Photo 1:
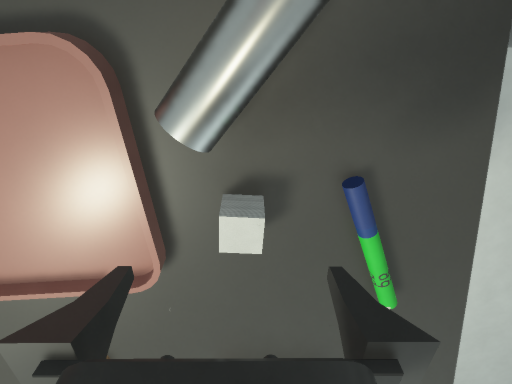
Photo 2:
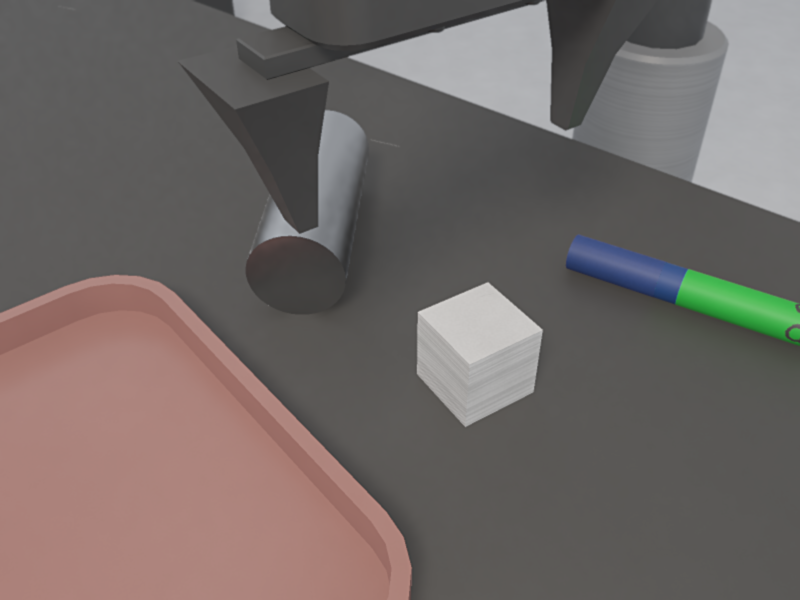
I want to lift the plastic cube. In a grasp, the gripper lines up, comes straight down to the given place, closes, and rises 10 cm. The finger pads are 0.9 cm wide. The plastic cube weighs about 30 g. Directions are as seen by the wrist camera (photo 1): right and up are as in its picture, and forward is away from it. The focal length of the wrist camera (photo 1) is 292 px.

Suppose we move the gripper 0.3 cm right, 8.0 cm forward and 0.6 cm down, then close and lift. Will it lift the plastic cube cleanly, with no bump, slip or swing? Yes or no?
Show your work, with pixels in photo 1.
Open fingertips: [179, 252] and [307, 252]
Their height above the table: 2.0 cm
Way in: clear.
Between the pads: nothing. They close 0.4 cm to the side of it.
Answer: No

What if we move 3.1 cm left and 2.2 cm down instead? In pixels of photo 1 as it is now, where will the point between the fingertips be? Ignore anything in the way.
[171, 312]

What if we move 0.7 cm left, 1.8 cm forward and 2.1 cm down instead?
[221, 299]

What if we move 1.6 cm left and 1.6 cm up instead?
[201, 241]

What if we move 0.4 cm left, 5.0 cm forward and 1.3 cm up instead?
[231, 232]

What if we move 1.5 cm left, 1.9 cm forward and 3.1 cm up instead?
[208, 211]

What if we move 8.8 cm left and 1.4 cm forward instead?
[79, 264]

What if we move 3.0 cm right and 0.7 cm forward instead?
[286, 267]

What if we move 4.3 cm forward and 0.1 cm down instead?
[236, 255]
